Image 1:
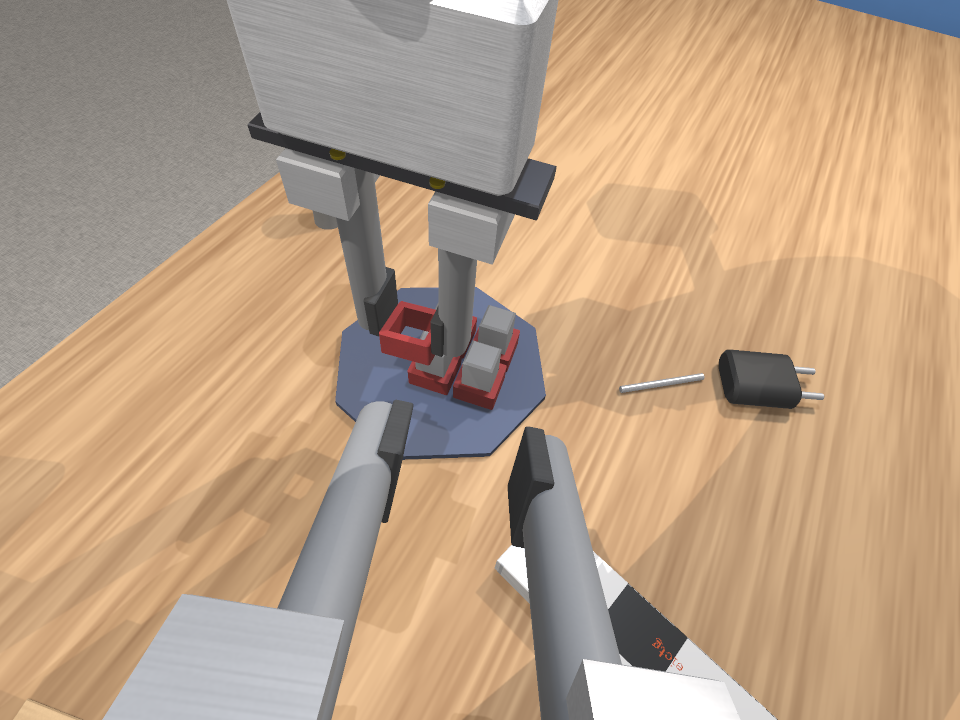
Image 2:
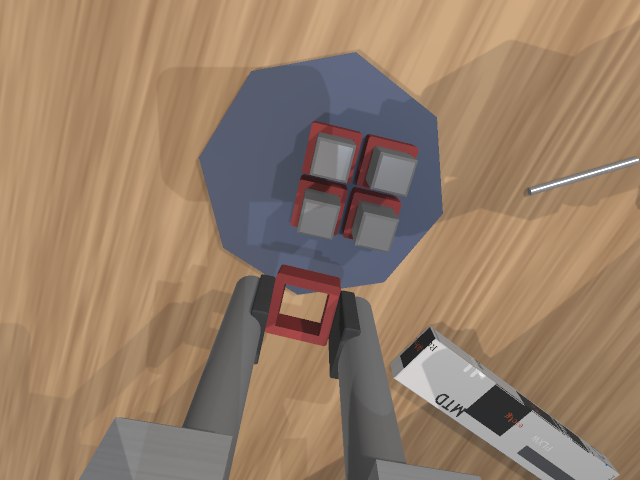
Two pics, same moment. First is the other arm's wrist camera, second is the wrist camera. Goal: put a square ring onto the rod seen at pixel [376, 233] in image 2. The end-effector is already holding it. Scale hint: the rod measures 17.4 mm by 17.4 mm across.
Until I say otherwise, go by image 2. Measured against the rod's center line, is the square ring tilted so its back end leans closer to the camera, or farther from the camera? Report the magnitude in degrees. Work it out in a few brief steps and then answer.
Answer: If it were straight, the square ring would be seen about 29° from end-on
It's seen about 21° from end-on
Its back end leans 29 - 21 = 8° closer to the camera, so its leading end points farther from the camera
Answer: 8° closer
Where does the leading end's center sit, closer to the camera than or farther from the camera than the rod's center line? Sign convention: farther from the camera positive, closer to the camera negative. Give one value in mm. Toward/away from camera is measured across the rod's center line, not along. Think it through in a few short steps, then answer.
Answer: Image 2: leading end at [304, 298], rod at [376, 233]
Image 1: leading end at [415, 341], rod at [482, 355]
Let g be the gap along the axis, d the offset away from image 2's camera, and s the offset to the right in image 2
s ≈ -35.6 mm
In image 2 it looks 14.9 mm out along the axis: 0.36 g + 0.9 d + 0.24 s = 14.9
In image 1 it looks 3.1 mm out along the axis: 0.58 g - 0.81 d + 0.09 s = 3.1
Solving: g = 30.3 mm, d = 13.9 mm
Answer: 13.9
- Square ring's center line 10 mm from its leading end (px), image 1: [414, 327]
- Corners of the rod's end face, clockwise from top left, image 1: [474, 341], [499, 348], [490, 369], [465, 361]
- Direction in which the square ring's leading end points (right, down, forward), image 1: [-0.04, 0.69, 0.72]
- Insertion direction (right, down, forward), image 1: [-0.06, 0.58, 0.81]
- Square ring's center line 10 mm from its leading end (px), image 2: [302, 307]
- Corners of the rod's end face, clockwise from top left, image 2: [366, 215], [396, 222], [387, 251], [357, 244]
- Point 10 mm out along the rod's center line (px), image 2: [379, 240]
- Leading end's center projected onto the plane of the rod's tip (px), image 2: [307, 268]
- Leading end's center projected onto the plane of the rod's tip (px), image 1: [417, 375]
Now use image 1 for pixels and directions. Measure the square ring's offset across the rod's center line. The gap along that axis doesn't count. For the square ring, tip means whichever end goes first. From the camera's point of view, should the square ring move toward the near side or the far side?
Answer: Toward the far side.
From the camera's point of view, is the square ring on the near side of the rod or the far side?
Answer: The near side.
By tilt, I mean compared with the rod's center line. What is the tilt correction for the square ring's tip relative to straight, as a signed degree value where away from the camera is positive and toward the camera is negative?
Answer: +8°
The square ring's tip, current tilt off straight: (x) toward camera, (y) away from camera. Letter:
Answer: x
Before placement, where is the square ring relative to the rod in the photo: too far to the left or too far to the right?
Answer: It's too far to the left.
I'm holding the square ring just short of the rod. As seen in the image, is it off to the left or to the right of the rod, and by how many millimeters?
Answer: To the left, 35.4 mm
